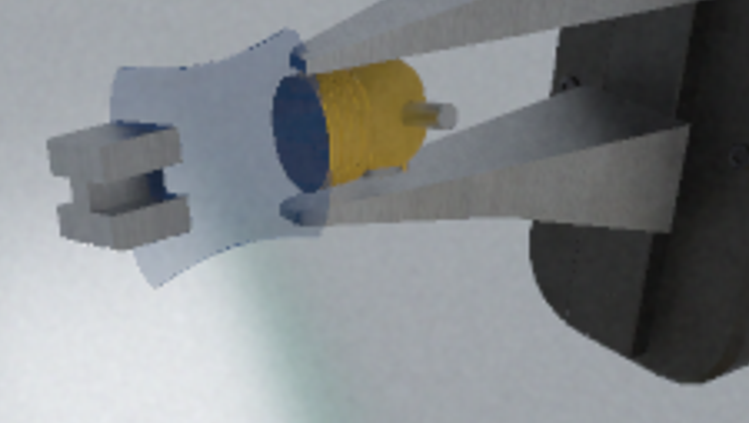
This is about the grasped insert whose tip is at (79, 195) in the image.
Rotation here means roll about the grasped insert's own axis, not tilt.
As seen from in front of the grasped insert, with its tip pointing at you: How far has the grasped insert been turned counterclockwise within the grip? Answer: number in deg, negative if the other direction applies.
16.1
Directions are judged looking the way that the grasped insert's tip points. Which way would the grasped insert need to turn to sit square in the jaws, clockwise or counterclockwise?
Counterclockwise
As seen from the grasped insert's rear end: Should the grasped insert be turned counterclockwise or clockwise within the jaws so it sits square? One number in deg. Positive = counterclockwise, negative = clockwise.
16.1
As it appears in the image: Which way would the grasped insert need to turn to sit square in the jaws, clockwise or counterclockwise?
Clockwise
